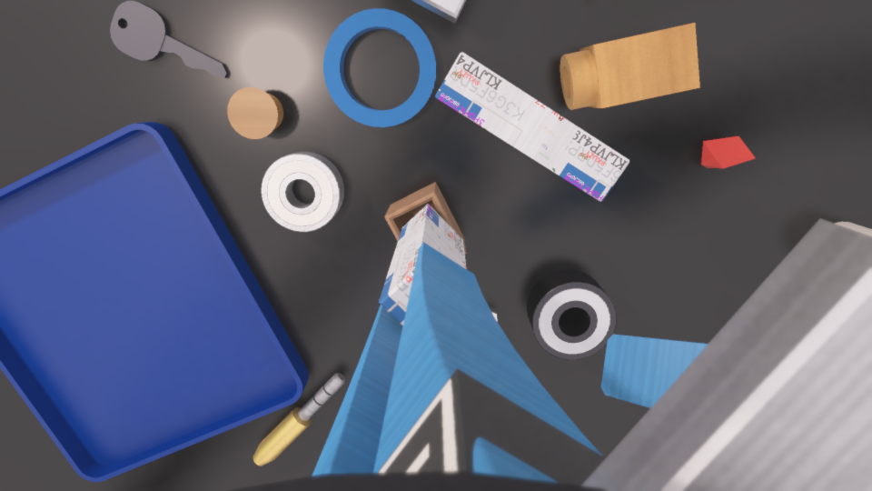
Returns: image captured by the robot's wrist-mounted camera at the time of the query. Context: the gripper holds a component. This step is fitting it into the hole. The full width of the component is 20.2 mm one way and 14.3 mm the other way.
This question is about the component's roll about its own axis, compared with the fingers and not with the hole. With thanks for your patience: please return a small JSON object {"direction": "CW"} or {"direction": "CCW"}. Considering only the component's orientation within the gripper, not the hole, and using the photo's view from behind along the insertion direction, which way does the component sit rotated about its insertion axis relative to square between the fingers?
{"direction": "CW"}
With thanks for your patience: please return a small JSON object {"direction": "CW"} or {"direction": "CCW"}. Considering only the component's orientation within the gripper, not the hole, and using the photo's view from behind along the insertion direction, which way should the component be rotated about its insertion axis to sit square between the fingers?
{"direction": "CCW"}
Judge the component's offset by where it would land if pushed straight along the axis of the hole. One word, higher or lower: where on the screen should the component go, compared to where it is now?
lower
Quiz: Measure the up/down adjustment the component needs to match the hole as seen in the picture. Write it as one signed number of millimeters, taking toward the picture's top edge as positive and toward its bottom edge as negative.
-2 mm
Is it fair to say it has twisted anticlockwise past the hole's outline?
Yes
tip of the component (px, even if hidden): (432, 233)
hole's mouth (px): (425, 235)
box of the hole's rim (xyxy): [392, 200, 458, 269]
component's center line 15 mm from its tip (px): (431, 243)
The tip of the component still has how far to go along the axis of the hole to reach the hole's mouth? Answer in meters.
Can't tell exactly from nearly end-on: probably 0.000 to 0.008 m. A look from the side would settle it.
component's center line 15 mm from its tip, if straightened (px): (431, 243)
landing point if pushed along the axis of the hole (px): (432, 232)
